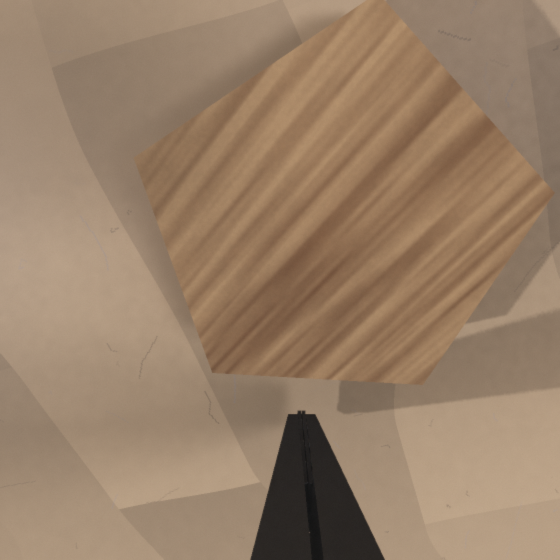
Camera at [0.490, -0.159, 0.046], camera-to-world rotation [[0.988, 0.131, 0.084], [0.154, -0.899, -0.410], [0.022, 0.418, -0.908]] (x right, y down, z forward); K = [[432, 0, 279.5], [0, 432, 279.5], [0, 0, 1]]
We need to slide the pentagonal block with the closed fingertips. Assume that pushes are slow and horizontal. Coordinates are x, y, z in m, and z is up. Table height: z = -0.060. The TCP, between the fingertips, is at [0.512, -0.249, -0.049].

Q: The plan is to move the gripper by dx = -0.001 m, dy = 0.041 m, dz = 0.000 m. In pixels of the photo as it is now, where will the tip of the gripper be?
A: [325, 305]

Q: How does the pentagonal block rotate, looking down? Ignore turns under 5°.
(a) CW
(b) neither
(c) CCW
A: b

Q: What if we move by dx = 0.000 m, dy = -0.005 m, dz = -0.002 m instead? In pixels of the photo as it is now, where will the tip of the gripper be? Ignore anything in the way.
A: [296, 440]

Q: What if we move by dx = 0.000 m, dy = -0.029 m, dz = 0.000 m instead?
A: [284, 499]

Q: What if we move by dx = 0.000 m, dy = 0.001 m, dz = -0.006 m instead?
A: [299, 413]
